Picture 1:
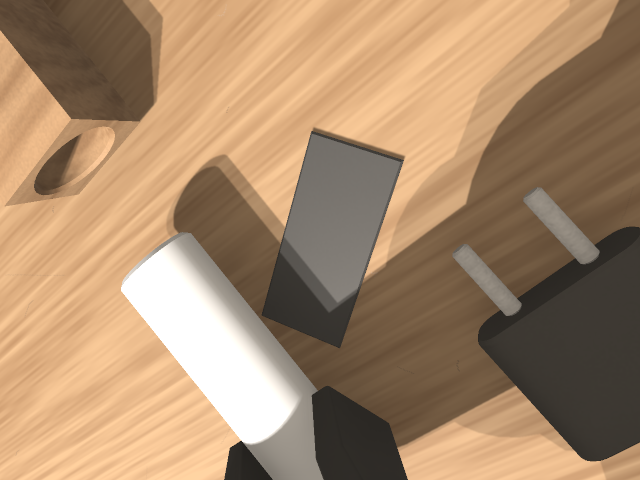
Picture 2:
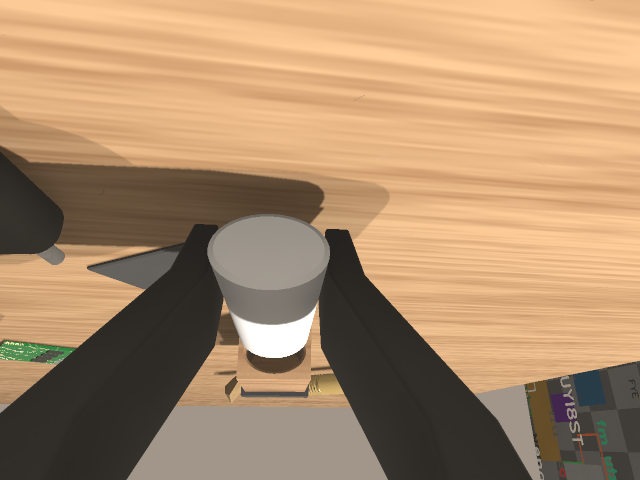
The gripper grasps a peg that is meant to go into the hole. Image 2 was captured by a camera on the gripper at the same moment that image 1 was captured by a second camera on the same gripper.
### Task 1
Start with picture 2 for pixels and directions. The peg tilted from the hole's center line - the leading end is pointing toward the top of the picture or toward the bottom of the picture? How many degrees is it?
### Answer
0°
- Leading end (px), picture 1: (153, 258)
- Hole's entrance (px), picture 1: (75, 162)
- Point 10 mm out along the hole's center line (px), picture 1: (100, 193)
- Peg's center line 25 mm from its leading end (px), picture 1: (215, 336)
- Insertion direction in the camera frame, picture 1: [-0.63, -0.78, 0.01]
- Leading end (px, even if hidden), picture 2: (274, 335)
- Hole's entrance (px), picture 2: (274, 351)
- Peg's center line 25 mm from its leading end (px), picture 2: (273, 318)
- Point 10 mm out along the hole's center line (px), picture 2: (274, 346)
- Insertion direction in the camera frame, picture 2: [-0.08, 0.40, 0.91]
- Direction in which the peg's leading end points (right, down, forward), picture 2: [-0.08, 0.40, 0.91]
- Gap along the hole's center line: 31 mm
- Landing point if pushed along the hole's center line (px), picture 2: (274, 350)
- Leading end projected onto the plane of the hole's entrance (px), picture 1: (75, 162)
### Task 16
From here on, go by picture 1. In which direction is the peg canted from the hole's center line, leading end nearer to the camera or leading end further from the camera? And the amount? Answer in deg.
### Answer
0°
